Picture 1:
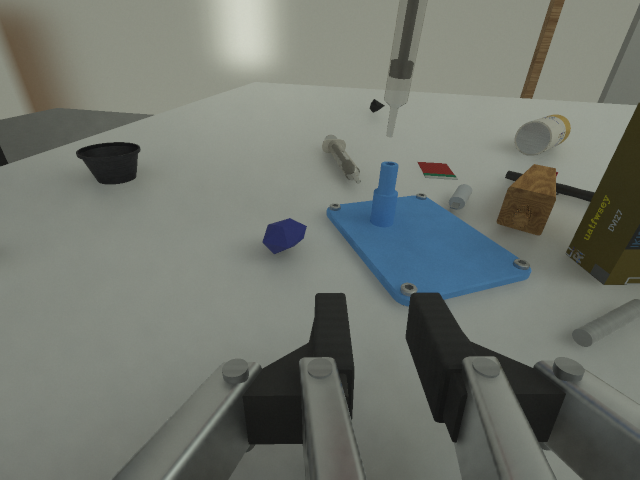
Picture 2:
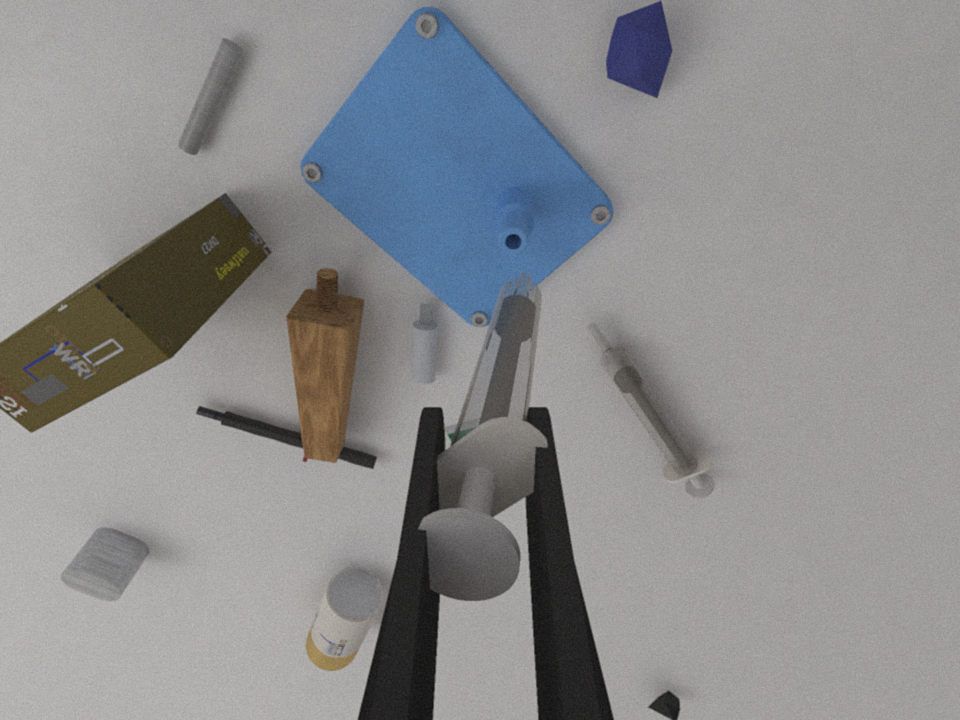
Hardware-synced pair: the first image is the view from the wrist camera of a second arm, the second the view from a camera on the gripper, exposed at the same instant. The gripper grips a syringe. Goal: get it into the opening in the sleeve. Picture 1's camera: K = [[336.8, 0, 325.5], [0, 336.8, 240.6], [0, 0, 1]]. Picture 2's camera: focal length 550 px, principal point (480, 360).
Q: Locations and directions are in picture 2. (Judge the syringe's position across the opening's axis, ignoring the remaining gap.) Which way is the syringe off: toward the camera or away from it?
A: Away from the camera, 5.8 mm.
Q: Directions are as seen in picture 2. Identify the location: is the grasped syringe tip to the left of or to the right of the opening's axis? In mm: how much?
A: 3.7 mm right
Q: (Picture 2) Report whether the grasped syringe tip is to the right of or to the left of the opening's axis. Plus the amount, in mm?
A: 3.7 mm right
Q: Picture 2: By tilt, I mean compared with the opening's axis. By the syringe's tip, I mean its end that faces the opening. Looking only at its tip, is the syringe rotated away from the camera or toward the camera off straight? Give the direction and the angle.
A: Away from the camera, 8°
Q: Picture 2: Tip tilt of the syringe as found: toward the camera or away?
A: As found, the tip is tilted 8° away from the camera.
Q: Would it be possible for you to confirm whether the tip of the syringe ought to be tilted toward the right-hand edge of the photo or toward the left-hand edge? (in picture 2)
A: It ought to be tilted toward the left-hand edge.
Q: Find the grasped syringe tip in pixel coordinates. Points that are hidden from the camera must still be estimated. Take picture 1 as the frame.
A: (389, 136)
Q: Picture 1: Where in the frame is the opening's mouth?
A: (390, 163)
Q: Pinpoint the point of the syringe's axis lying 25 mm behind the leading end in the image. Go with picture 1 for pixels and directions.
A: (398, 83)
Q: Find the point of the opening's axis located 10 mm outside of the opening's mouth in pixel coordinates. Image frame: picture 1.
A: (392, 144)
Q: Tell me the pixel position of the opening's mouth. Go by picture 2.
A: (513, 241)
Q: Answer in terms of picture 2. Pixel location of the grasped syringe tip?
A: (525, 277)
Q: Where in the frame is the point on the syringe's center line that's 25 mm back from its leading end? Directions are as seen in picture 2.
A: (518, 309)
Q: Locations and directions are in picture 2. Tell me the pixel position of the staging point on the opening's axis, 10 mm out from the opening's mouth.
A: (512, 255)
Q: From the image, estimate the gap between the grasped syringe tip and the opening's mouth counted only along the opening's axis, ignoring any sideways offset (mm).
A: 12.1
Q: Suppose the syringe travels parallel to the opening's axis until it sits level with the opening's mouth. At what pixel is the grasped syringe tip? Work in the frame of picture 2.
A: (525, 260)
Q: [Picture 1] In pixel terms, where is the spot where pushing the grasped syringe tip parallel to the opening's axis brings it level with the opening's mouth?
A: (386, 159)
